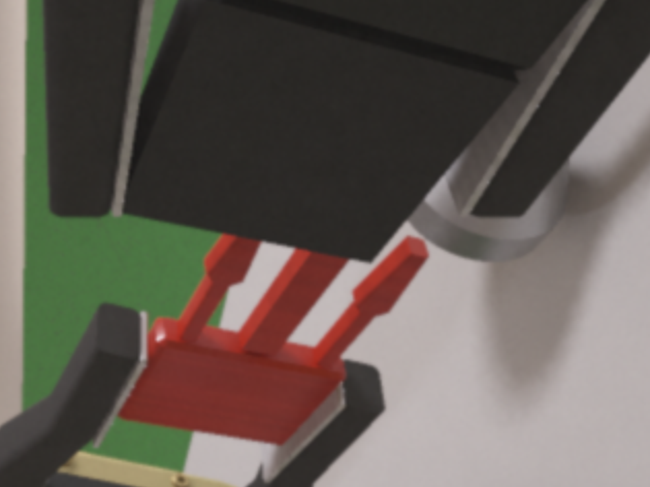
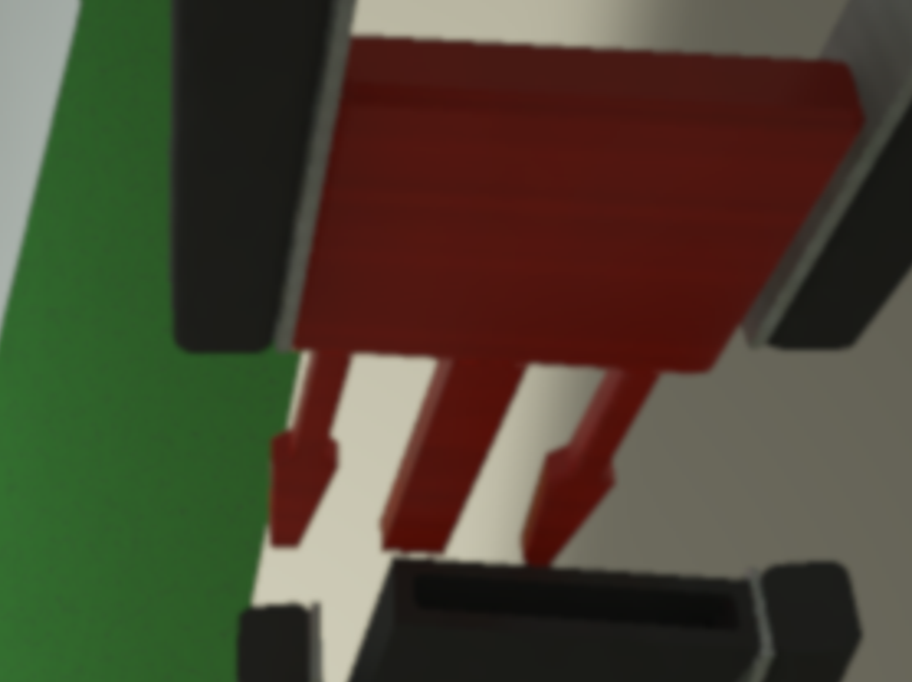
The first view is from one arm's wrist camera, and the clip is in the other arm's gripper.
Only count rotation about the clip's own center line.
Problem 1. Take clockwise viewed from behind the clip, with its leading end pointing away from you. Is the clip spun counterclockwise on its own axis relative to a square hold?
No
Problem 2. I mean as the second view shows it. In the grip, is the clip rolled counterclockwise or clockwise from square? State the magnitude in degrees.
Clockwise, 4°
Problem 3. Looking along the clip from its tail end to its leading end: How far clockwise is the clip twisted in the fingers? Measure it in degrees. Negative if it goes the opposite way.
4
